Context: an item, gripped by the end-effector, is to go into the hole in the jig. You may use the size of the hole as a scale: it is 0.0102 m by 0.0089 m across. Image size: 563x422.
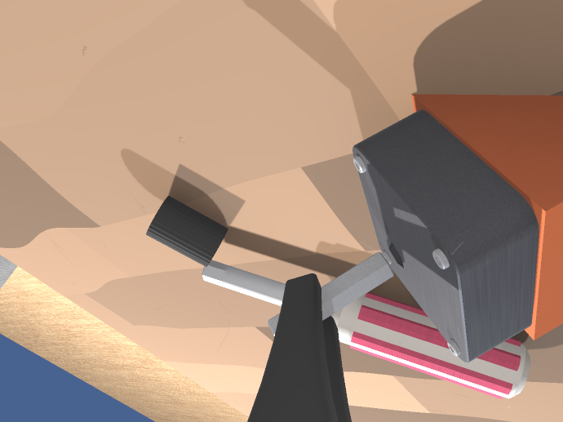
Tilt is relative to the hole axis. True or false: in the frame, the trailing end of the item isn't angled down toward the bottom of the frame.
False

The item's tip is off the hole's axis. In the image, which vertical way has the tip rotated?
Up

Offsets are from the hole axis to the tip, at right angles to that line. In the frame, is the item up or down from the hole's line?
It's down from the line in the frame.

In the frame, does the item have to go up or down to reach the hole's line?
It has to go up in the frame.

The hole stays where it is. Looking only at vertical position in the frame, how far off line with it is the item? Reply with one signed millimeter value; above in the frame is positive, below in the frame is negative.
-1 mm
